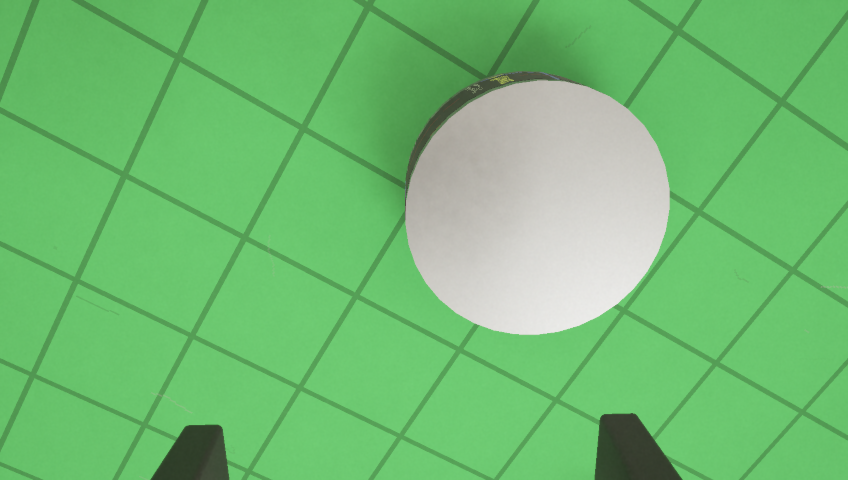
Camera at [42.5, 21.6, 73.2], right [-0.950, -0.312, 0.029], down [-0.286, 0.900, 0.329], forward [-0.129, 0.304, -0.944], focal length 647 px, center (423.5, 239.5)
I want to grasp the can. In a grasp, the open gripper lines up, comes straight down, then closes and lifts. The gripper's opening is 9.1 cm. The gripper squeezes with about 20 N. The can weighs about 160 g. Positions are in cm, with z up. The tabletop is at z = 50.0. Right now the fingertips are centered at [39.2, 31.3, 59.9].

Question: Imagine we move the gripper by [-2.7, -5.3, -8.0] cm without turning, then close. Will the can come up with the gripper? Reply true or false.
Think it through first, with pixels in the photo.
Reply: Open fingertips: [398, 205] and [662, 200]
Their height above the table: 1.9 cm
Way in: clear.
The fingers overlap it by 1.6 cm from their tips.
Width at the pads: 8.4 cm
Once gripped, the pads press on it head-on.
Weight: about 160 g
Center of mass: [527, 201], 0.0 cm horizontally from the middle of where it's gripped
The pads can hold that.
Answer: true

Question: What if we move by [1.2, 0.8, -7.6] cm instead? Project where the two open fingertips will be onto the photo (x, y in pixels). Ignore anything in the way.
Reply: [244, 331] and [498, 325]
